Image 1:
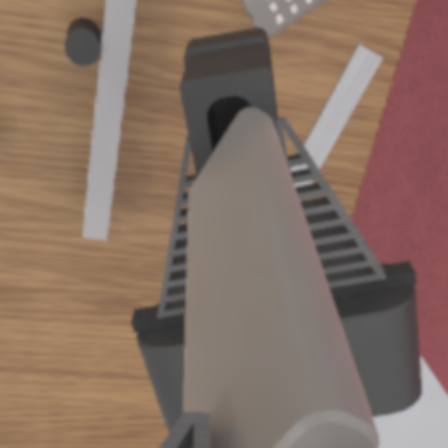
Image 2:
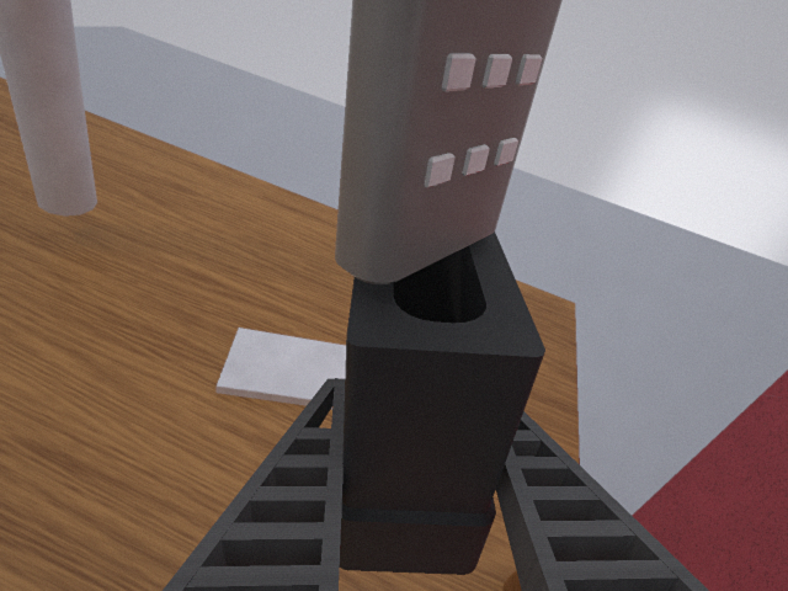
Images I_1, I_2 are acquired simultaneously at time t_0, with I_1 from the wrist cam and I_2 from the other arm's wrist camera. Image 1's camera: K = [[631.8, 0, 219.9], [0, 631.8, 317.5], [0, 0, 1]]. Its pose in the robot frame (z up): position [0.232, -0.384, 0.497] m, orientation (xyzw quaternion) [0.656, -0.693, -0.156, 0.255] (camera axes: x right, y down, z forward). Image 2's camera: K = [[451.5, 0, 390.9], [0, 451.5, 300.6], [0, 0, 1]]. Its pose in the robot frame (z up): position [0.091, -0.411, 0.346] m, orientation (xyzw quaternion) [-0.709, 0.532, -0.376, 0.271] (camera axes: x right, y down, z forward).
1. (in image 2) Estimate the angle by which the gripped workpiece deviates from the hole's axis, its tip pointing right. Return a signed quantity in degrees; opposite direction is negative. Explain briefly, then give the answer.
Tip at (422, 244)
30 mm back along its center line: (459, 53)
If it were straight, that would be at (448, 52)
The difference has a component of 11.3 px right
At about 7.22 px/mm, that's 11.3 / 7.22 = 1.6 mm
Its back end leans asin(1.6 / 30) = 3° that way, so its tip points left
Final answer: -3
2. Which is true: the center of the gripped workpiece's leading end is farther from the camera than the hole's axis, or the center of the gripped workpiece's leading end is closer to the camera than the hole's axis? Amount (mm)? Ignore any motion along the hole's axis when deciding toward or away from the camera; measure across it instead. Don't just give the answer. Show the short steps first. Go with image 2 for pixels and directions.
Image 2: tip at (422, 244), hole at (433, 256)
Image 1: tip at (229, 161), hole at (236, 159)
Let g be the gap along the axis, d the offset away from image 2's camera, and s the offset to the right in image 2
s ≈ -2.2 mm
In image 2 it looks 1.9 mm out along the axis: 0.88 g + 0.47 d + 0.01 s = 1.9
In image 1 it looks 0.7 mm out along the axis: 0.34 g - 0.94 d - 0.01 s = 0.7
Solving: g = 2.2 mm, d = 0.1 mm
Final answer: 0.1 mm farther
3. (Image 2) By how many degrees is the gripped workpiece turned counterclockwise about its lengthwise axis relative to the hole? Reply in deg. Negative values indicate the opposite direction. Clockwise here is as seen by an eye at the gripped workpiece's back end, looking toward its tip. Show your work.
Across its tip, its midline runs from (401, 233) to (445, 256)
Matched to the hole, that would run from (394, 241) to (450, 248)
So it's rolled about 42° clockwise
Final answer: -42
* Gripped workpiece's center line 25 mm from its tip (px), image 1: (233, 193)
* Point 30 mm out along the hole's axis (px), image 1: (236, 197)
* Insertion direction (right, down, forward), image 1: [0.02, -0.56, 0.83]
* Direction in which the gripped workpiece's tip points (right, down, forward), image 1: [-0.03, -0.56, 0.83]
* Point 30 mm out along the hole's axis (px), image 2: (461, 70)
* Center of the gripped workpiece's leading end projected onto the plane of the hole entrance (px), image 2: (421, 255)
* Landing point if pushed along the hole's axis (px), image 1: (229, 159)
